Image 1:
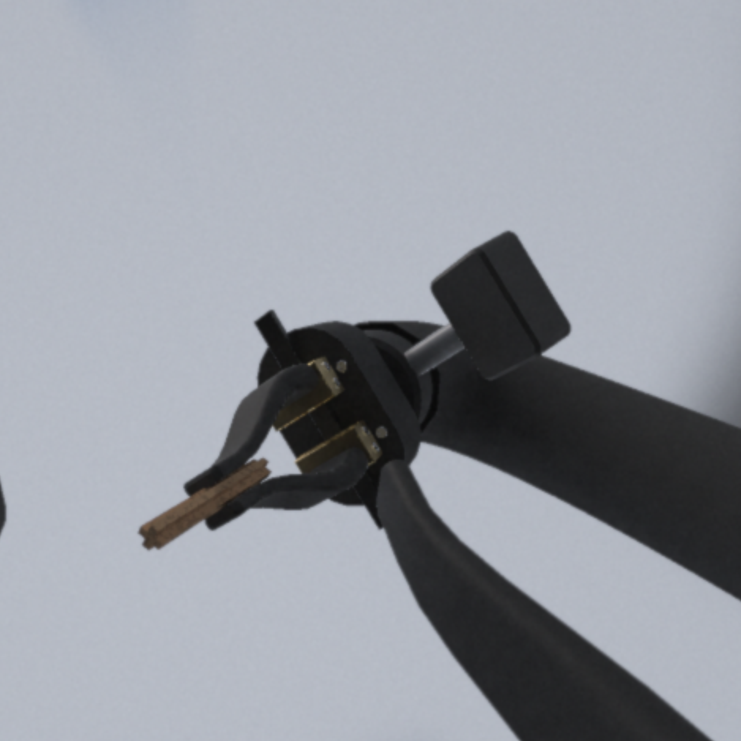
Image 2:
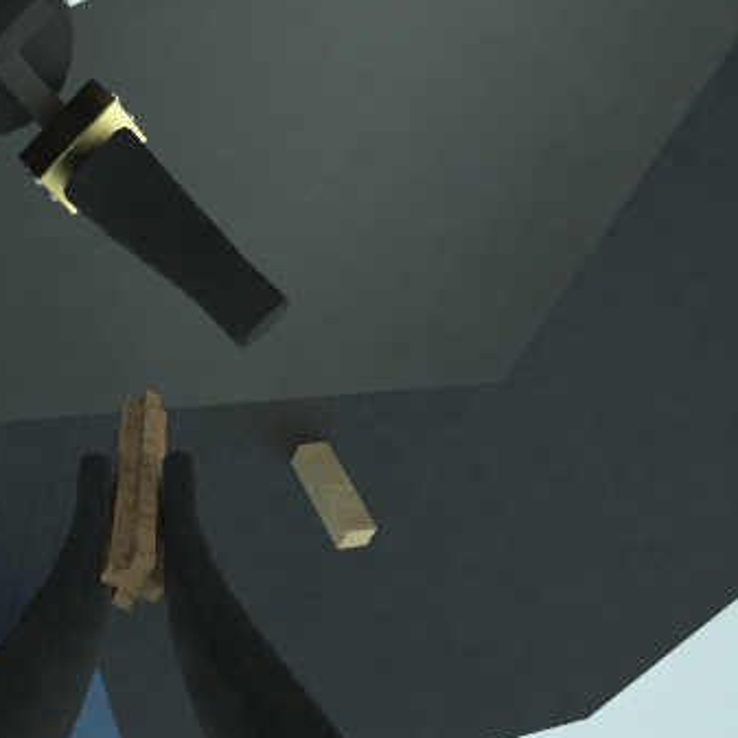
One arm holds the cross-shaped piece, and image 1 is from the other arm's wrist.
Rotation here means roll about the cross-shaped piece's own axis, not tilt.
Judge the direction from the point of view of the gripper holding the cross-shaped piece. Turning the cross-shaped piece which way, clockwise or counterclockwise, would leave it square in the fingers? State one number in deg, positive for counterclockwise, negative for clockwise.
27

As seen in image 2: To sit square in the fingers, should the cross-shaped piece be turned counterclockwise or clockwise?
Counterclockwise

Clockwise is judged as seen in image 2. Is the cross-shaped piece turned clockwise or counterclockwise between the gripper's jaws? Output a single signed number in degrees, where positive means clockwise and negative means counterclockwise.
27
